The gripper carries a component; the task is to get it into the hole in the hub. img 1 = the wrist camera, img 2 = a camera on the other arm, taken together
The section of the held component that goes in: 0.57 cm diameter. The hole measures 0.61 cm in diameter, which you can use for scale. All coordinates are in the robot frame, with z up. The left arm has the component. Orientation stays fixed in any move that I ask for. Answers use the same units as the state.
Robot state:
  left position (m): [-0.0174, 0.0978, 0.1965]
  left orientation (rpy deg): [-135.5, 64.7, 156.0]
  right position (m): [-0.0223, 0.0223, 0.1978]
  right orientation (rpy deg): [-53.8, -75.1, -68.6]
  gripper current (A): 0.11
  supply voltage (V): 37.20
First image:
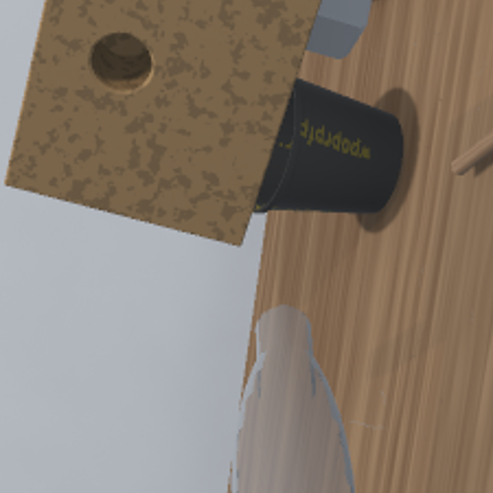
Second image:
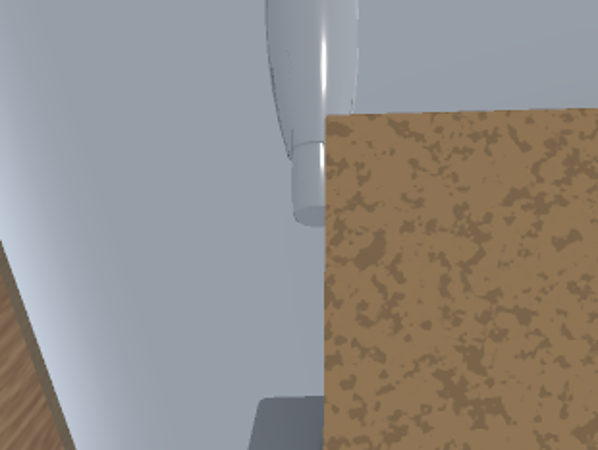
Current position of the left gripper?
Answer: [-0.0174, 0.0978, 0.1965]
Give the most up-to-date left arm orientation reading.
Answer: [-135.5, 64.7, 156.0]
